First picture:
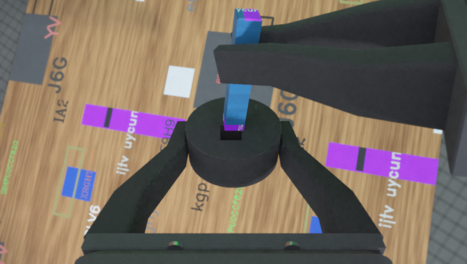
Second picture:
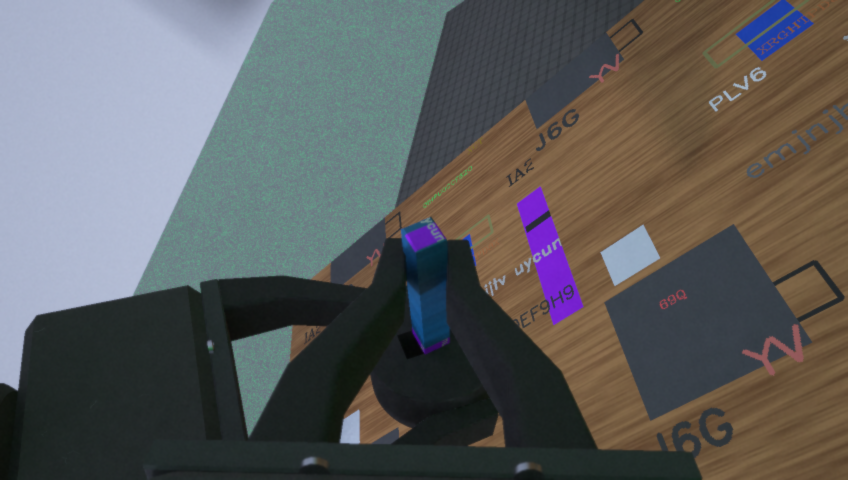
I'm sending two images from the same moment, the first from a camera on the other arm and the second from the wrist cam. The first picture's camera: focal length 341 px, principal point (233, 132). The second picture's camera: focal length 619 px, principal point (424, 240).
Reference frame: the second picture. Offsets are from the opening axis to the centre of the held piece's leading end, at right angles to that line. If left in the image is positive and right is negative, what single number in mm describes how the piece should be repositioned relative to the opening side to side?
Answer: +4.5 mm
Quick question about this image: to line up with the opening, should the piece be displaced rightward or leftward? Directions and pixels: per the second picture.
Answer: It should be displaced leftward.
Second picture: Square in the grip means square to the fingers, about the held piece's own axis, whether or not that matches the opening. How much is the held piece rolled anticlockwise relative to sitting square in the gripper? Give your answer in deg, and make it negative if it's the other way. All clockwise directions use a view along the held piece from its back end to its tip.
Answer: +28
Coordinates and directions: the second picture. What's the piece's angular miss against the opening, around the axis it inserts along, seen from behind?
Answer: 6 degrees counterclockwise
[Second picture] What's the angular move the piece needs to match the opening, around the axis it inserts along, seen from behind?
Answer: 6 degrees clockwise
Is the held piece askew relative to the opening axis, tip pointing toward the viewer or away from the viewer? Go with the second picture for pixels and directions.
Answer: away
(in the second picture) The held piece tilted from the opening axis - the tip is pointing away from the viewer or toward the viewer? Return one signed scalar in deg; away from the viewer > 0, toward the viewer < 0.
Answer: +6
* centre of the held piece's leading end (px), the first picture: (233, 124)
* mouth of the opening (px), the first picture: (231, 132)
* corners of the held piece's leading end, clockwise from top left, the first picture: (224, 119), (240, 119), (242, 130), (225, 130)
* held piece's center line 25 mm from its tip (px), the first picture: (239, 78)
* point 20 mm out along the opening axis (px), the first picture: (230, 95)
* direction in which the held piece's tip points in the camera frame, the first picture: [-0.10, 0.72, 0.69]
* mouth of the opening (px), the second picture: (416, 342)
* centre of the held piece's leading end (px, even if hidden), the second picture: (431, 338)
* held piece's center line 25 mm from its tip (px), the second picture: (427, 293)
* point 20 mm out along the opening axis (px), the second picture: (412, 301)
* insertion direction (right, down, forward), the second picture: [0.05, 0.70, 0.71]
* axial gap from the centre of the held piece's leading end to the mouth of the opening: 0.06 cm
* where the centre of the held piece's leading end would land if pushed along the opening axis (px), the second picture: (431, 339)
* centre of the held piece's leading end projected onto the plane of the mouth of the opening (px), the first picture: (233, 125)
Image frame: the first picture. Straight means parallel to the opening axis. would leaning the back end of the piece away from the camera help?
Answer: yes
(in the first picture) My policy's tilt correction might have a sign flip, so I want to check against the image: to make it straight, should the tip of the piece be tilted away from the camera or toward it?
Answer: The tip should be tilted toward the camera.
